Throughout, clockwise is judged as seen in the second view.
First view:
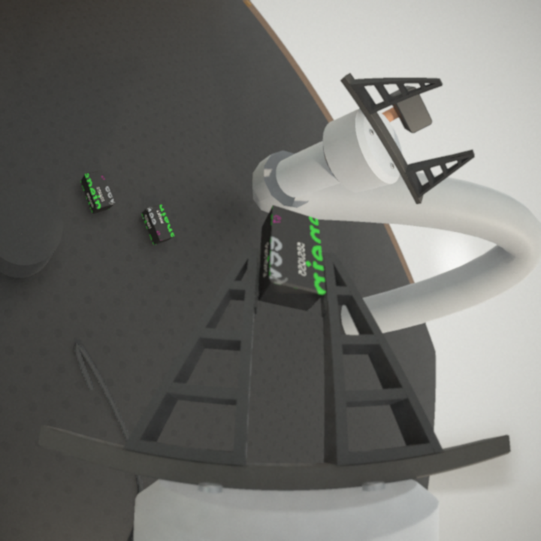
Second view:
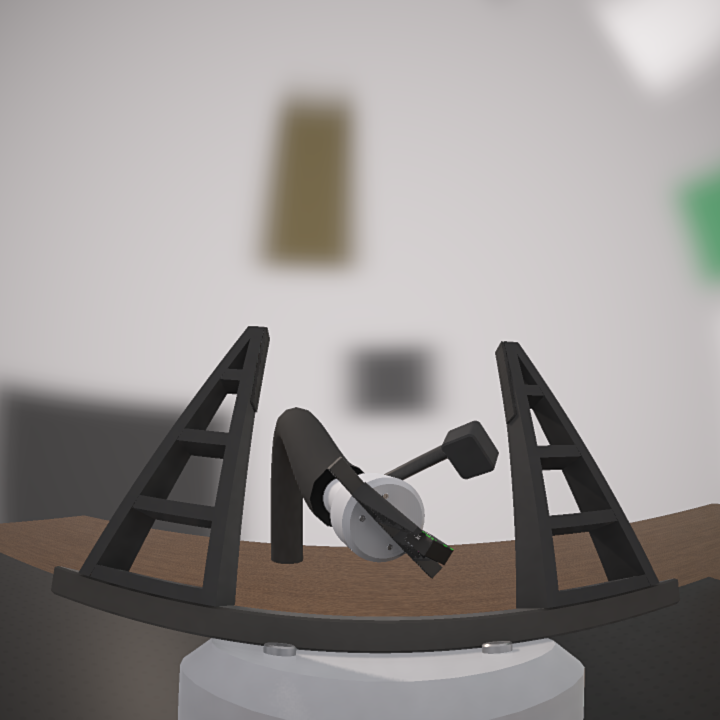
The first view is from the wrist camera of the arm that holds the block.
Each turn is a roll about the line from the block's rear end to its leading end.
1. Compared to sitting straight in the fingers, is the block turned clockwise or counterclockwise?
Counterclockwise
